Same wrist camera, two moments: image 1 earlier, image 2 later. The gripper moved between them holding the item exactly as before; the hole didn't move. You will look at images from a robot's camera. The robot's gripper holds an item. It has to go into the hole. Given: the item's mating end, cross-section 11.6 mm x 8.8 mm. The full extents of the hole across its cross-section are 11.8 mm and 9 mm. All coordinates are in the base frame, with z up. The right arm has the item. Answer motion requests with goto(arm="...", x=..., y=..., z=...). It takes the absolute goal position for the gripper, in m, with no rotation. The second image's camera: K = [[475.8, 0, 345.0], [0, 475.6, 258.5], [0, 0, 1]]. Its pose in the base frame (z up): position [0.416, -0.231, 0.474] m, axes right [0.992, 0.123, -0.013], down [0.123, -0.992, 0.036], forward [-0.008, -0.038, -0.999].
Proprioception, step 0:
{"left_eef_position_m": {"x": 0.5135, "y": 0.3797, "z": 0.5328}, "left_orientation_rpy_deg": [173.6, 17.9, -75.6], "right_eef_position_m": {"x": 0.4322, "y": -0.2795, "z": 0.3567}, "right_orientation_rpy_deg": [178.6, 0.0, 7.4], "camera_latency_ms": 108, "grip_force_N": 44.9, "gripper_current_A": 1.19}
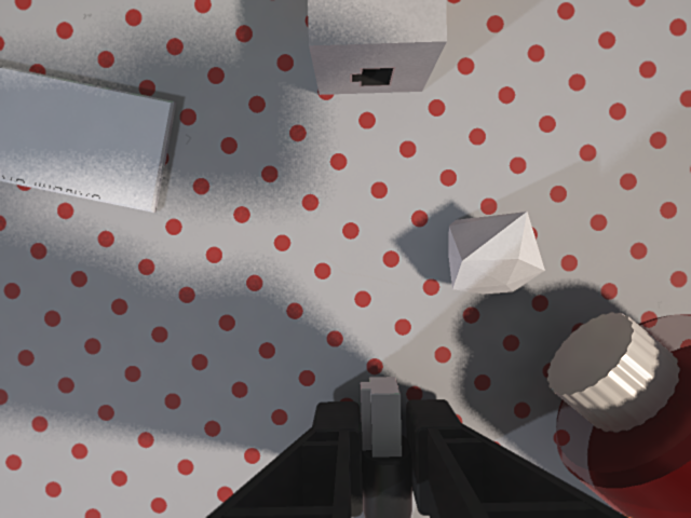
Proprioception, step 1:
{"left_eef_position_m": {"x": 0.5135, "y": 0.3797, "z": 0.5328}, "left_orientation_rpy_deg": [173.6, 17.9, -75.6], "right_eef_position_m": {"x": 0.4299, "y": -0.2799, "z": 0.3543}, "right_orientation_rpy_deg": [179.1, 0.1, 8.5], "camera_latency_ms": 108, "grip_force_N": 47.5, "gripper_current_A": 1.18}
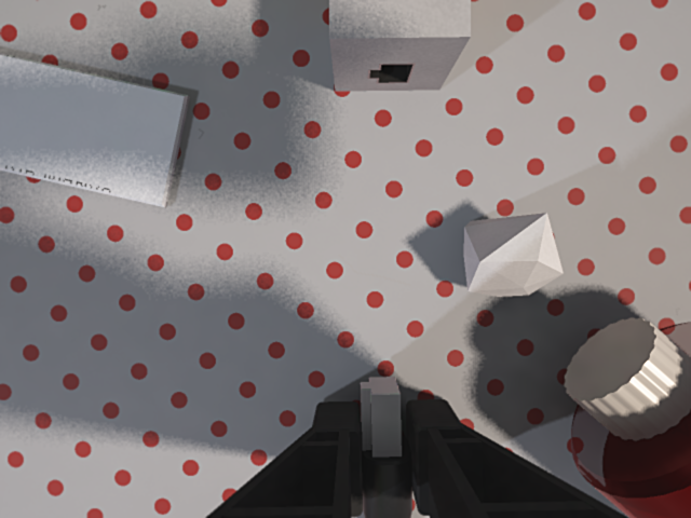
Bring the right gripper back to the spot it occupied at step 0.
goto(arm="right", x=0.4322, y=-0.2795, z=0.3567)
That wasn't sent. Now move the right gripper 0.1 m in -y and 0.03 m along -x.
goto(arm="right", x=0.3999, y=-0.3799, z=0.3543)
